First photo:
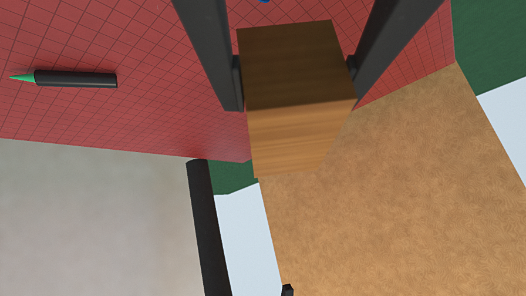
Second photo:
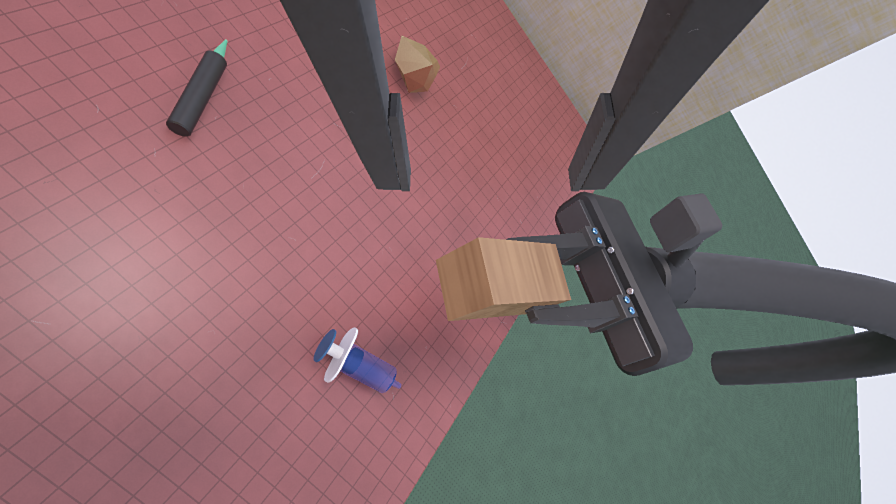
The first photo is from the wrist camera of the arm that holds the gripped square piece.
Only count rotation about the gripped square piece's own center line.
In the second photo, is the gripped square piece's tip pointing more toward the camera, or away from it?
toward
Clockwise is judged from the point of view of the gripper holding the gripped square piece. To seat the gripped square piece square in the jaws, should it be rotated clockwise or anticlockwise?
clockwise
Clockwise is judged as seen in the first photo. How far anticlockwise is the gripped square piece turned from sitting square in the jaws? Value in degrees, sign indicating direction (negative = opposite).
7.8
